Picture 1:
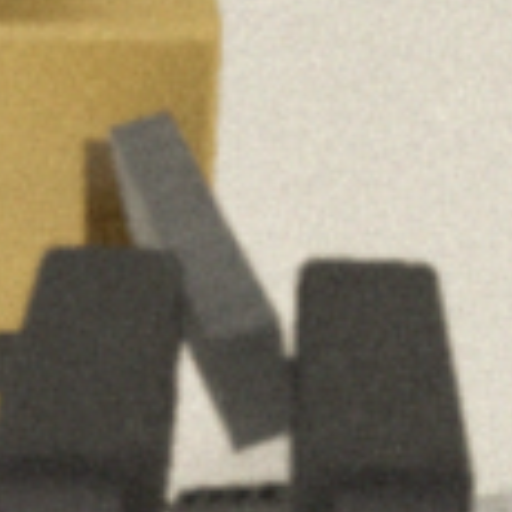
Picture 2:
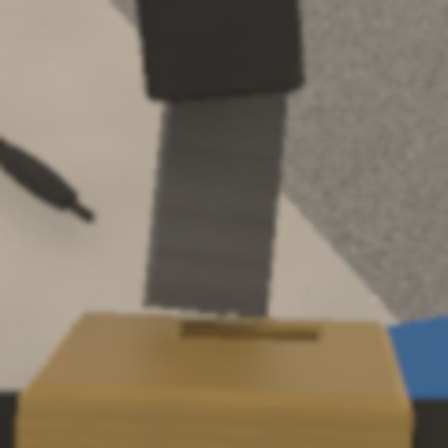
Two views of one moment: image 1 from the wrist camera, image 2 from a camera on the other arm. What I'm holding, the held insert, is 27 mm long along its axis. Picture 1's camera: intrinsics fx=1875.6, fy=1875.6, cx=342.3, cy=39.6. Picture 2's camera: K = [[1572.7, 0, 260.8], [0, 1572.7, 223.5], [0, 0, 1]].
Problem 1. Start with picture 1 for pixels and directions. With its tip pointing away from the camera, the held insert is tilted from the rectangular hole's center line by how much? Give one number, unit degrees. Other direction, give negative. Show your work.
Tip at x=149, y=170
20 mm back along its center line: x=226, y=325
If it were straight, that would be at x=165, y=316
The difference has a component of 19.8 px away from the camera
At about 12.33 px/mm, that's 19.8 / 12.33 = 1.6 mm
Its back end leans asin(1.6 / 20) = 5° that way, so its tip points towards the camera
Final answer: -5

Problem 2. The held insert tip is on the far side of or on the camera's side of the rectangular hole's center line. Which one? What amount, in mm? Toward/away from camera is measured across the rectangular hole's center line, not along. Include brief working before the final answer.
Picture 1: tip at x=149, y=170, rectangular hole at x=125, y=206
Picture 2: tip at x=204, y=312, rectangular hole at x=249, y=331
Let g be the gap along the axis, d the offset away from picture 1's camera, and s the offset to the right in picture 1
s ≈ 2.1 mm
In picture 1 it looks -2.6 mm out along the axis: 0.51 g + 0.86 d - 0.01 s = -2.6
In picture 2 it looks 1.4 mm out along the axis: 0.98 g + 0.02 d + 0.19 s = 1.4
Solving: g = 1.1 mm, d = -3.6 mm
Final answer: Camera's side, 3.6 mm

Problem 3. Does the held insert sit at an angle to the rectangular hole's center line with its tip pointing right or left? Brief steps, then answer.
Tip at x=149, y=170
20 mm back along its center line: x=226, y=325
If it were straight, that would be at x=165, y=316
The difference has a component of 60.2 px right
At about 14.81 px/mm, that's 60.2 / 14.81 = 4.1 mm
Its back end leans asin(4.1 / 20) = 12° that way, so its tip points left
Final answer: Left

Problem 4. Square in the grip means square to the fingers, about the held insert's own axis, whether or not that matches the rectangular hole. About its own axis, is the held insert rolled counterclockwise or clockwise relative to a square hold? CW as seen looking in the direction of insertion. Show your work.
Across its tip, its midline runs from x=119, y=180 to x=179, y=161
Square in the fingers, that would run from x=118, y=175 to x=179, y=166
So it's rolled about 11° counterclockwise
Final answer: Counterclockwise

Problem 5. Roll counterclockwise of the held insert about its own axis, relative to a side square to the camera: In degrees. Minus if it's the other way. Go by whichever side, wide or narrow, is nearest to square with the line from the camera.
-12

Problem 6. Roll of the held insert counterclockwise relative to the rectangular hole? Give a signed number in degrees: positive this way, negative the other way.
13
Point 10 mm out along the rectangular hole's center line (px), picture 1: x=130, y=275
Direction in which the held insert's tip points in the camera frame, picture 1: [-0.35, -0.47, 0.81]
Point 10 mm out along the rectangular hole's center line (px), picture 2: x=252, y=211
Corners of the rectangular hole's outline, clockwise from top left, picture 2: x=183, y=321, x=316, y=326, x=317, y=341, x=178, y=336
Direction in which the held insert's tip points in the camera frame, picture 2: [-0.09, 0.99, -0.08]
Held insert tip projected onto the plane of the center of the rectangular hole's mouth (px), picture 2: x=204, y=325
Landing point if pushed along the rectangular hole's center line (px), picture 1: x=148, y=163

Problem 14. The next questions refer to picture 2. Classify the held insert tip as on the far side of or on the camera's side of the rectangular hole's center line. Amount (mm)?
Far side, 1.9 mm

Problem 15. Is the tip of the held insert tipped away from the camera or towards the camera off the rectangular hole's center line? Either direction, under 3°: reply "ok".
Towards

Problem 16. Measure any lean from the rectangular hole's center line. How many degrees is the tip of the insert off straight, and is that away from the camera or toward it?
12°, toward the camera
